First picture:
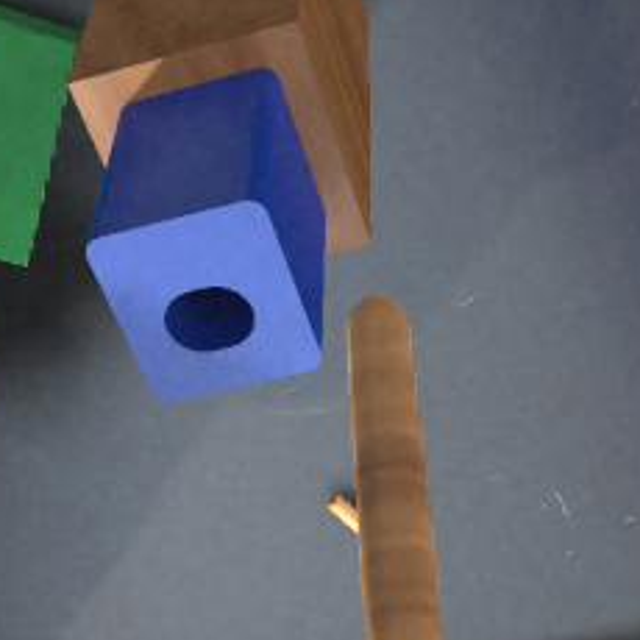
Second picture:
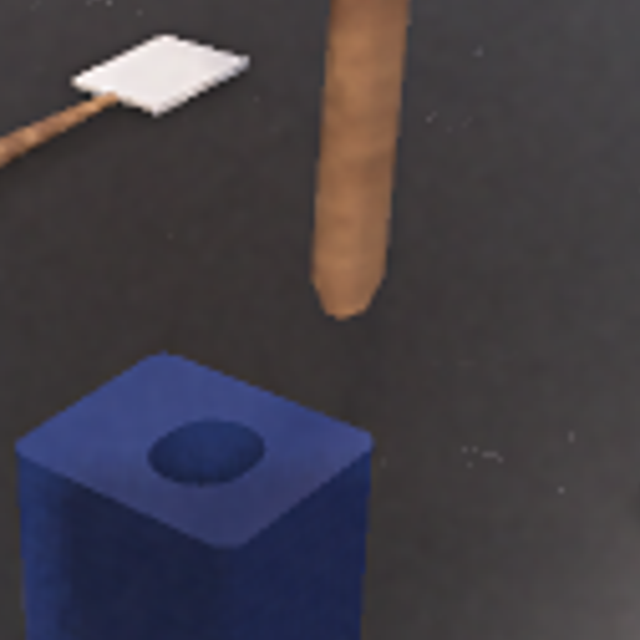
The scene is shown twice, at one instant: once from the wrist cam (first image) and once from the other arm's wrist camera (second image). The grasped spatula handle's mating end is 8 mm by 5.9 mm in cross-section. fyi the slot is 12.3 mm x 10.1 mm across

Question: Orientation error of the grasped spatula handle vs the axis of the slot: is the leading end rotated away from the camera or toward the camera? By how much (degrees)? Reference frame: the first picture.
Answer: 1° away
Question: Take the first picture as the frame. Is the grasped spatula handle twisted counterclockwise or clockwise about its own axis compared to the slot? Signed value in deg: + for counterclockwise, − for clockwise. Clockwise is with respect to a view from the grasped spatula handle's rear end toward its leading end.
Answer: -13
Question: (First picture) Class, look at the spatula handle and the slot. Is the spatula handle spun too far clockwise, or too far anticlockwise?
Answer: clockwise
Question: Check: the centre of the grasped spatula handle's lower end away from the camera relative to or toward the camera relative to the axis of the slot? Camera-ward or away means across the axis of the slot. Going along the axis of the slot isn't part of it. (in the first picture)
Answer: toward
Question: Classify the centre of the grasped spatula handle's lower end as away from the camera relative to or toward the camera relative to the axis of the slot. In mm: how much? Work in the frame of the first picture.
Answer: 8 mm toward
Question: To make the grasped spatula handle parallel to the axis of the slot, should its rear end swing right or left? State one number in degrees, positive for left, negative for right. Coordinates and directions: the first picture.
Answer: 2
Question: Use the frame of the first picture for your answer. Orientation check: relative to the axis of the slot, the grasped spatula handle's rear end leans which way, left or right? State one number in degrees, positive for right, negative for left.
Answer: 2
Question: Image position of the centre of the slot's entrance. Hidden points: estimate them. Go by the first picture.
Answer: (209, 320)
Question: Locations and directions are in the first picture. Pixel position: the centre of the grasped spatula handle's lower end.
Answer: (376, 306)
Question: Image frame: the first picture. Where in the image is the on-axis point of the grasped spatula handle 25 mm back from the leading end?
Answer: (386, 430)
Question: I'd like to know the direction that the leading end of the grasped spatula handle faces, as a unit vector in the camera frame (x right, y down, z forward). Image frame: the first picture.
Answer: [-0.04, -0.67, 0.74]
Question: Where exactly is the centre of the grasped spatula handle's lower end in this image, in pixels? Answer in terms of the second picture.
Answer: (345, 306)
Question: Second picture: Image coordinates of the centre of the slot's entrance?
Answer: (206, 452)
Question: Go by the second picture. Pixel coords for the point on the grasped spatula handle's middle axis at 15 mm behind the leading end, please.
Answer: (355, 173)
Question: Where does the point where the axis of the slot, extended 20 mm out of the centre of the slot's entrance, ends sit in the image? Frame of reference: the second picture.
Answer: (209, 273)
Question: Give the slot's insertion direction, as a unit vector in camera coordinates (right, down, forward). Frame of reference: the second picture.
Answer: [0.07, 0.84, 0.54]
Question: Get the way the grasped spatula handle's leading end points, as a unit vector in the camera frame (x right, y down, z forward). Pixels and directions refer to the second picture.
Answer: [0.04, 0.86, 0.51]
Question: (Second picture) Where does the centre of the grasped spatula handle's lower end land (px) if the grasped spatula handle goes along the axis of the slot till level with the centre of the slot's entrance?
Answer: (342, 357)
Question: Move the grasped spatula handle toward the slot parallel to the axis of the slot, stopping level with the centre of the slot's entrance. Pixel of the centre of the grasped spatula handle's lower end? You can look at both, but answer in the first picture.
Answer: (375, 279)
